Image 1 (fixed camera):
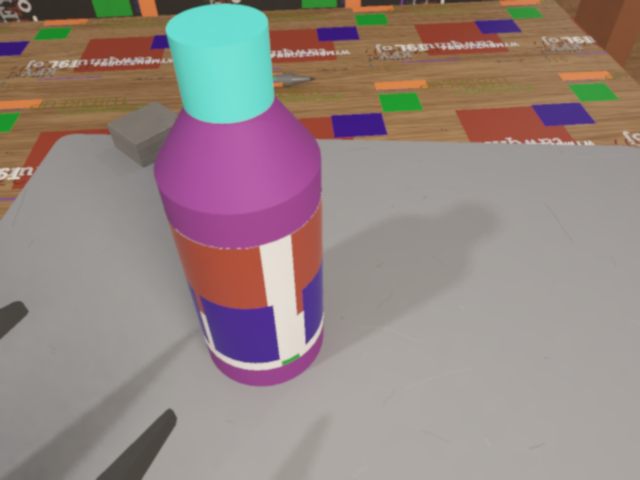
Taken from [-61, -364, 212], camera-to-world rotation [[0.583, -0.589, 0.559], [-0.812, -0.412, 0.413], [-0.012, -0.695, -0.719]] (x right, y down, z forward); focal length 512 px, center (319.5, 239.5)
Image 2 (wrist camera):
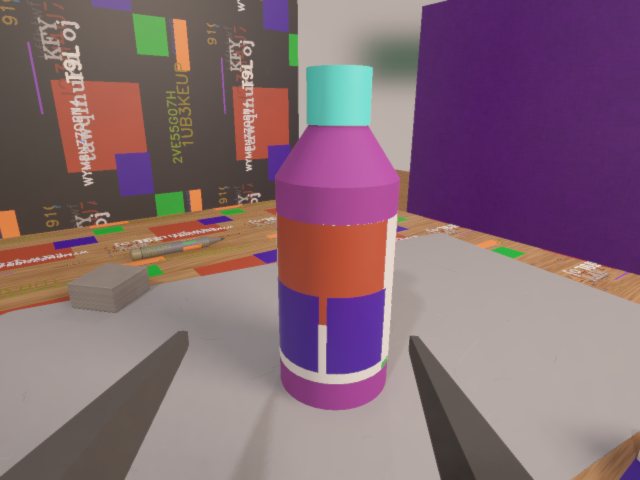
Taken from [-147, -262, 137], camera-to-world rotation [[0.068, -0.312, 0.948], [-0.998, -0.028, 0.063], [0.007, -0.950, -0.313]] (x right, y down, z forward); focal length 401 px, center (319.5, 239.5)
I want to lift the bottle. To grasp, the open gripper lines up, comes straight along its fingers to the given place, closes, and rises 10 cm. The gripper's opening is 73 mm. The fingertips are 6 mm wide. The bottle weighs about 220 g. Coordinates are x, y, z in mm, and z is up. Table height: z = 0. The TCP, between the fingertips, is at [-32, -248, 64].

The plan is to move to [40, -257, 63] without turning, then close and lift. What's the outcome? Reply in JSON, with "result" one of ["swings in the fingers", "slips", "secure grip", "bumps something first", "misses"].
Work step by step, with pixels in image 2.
Open fingertips: [261, 261] and [407, 263]
Their height above the table: 63 mm
Way in: clear.
The fingers overlap it by 32 mm from their tips.
Width at the pads: 56 mm
Once gripped, the pads press on it head-on.
Weight: about 220 g
Center of mass: [335, 263]
The pads can hold that.
Answer: {"result": "secure grip"}

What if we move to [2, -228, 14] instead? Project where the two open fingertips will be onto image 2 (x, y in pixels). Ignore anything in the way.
[184, 390] and [344, 394]

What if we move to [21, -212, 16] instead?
[167, 359] and [313, 363]

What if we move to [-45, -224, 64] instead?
[95, 356] and [334, 362]
